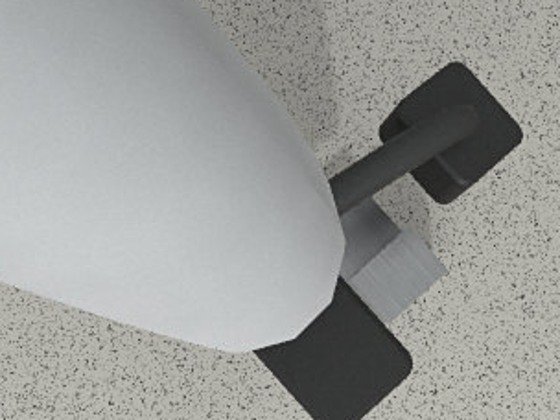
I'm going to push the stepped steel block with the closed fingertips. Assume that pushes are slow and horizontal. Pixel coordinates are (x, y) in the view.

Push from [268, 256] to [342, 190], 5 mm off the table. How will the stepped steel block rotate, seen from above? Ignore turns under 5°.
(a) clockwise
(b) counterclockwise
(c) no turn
a
